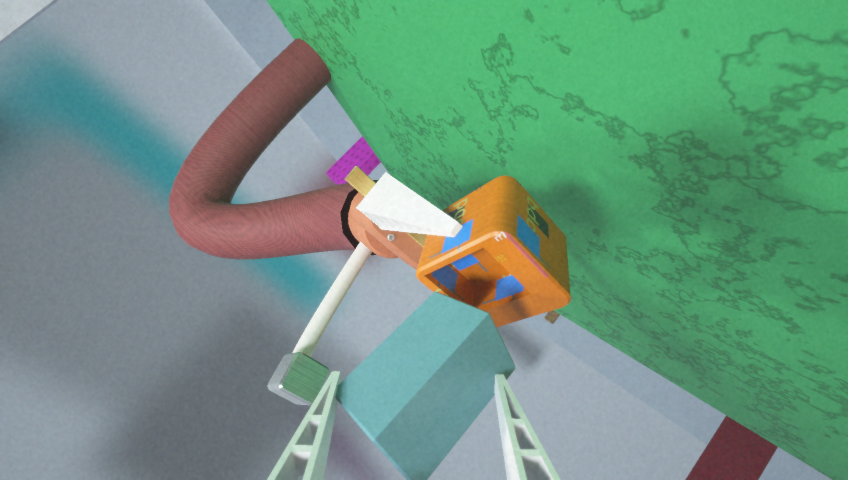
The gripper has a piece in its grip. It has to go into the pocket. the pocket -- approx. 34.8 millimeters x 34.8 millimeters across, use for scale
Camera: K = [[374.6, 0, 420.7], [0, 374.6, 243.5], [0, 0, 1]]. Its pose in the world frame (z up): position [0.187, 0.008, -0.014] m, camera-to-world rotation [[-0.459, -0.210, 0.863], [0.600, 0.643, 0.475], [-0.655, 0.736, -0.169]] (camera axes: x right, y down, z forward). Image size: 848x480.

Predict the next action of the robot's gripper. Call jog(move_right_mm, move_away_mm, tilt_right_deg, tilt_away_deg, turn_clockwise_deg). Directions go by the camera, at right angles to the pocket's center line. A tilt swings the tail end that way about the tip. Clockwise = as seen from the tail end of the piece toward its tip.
jog(-1.8, -1.7, 32, -9, -14)
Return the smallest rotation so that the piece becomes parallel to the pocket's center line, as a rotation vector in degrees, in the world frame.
[-10, -30, -8]
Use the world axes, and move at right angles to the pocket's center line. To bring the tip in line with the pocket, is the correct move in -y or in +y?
-y
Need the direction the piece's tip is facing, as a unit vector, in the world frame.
[0.15, 0.21, -0.97]
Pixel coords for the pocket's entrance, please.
(476, 284)
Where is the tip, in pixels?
(475, 327)
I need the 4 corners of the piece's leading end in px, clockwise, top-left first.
(438, 292), (489, 312), (514, 364), (463, 338)
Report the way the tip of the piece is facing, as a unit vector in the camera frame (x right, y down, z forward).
[0.69, -0.61, 0.40]
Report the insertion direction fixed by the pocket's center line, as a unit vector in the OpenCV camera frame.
[0.21, -0.70, 0.68]
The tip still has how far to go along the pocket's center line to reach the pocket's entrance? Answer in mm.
21.4 mm
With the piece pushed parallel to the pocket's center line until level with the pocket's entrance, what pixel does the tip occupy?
(480, 287)
